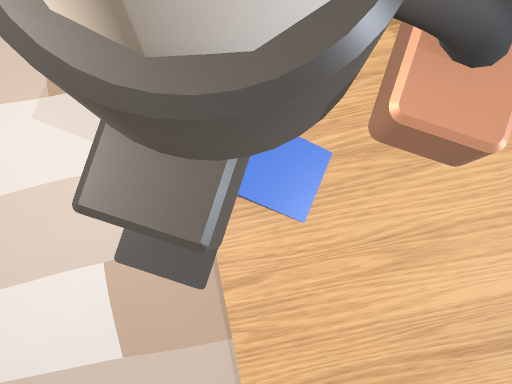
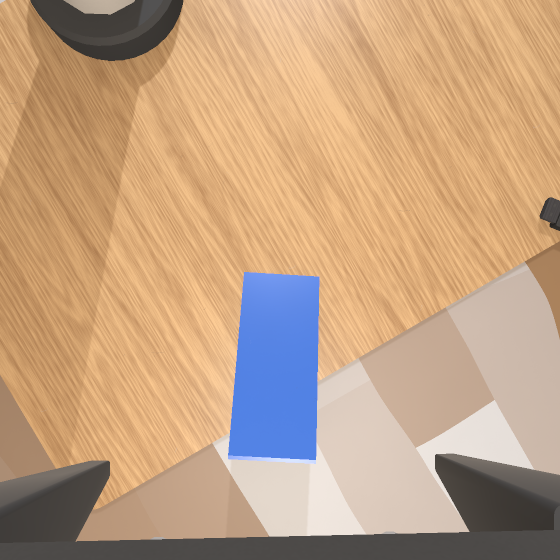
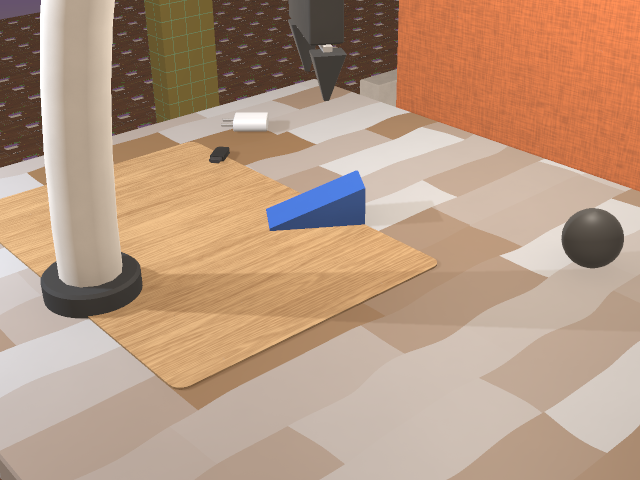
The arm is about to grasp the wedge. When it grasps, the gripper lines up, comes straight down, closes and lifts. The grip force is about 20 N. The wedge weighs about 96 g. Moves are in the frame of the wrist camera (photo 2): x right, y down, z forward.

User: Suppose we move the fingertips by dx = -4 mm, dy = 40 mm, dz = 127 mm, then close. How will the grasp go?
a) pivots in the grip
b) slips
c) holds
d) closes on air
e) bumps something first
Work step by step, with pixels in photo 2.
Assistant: Open fingertips: (192, 437) and (347, 435)
Their height above the table: 21 mm
Way in: clear.
The fingers overlap it by 20 mm from their tips.
Width at the pads: 47 mm
Once gripped, the pads press on it head-on.
Weight: about 96 g
Center of mass: (275, 381), 30 mm horizontally from the middle of where it's gripped
The pads can hold that.
Answer: c

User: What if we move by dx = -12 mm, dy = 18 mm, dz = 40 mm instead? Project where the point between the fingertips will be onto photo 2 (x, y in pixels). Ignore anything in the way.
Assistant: (243, 464)

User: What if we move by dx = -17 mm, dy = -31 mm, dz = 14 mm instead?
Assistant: (218, 344)

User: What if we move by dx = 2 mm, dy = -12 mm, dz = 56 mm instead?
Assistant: (281, 375)

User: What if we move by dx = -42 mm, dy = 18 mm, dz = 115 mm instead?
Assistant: (201, 404)
